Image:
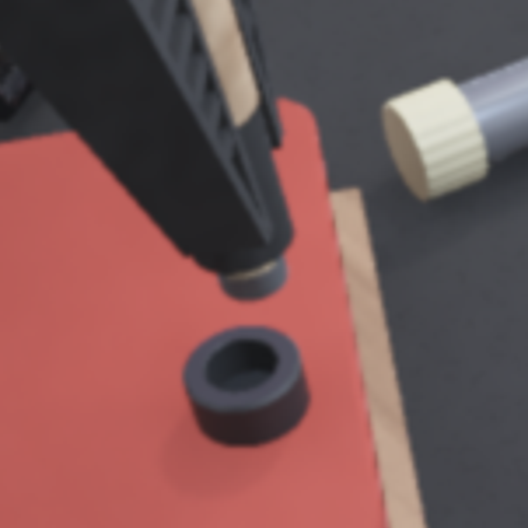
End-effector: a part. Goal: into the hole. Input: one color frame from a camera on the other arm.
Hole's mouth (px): (241, 364)
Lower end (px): (255, 280)
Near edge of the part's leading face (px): (261, 301)
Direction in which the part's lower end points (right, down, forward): [0.10, 0.71, 0.69]
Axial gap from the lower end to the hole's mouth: 12.2 mm
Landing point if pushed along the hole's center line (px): (278, 366)
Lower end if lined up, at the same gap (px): (216, 278)
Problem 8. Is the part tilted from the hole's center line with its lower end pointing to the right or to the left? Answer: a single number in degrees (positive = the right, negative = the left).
+2.2
